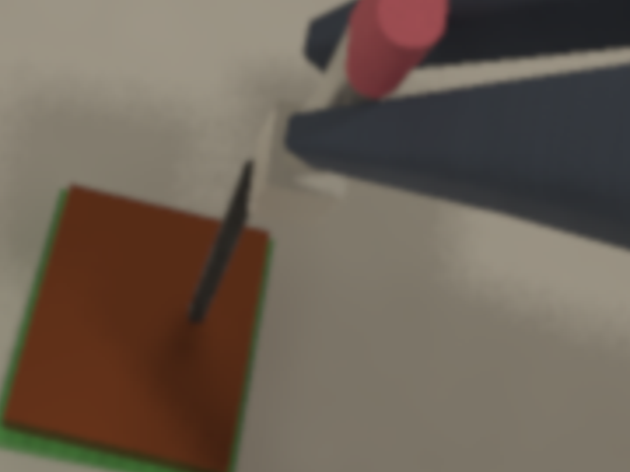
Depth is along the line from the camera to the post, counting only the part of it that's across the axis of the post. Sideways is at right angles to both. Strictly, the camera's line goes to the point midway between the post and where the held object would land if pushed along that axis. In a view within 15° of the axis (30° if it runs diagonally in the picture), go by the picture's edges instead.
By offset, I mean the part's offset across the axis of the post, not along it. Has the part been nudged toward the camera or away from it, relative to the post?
Toward it
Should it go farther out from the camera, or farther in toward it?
Farther out from the camera, 1.4 mm.
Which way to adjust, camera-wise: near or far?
Far.
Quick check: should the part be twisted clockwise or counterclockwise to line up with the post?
clockwise
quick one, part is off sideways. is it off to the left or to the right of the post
to the right
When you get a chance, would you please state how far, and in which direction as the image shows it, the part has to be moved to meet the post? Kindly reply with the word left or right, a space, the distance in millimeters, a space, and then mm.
left 6.5 mm
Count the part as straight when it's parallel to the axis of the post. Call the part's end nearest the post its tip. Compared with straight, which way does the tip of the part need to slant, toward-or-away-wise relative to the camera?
Toward the camera
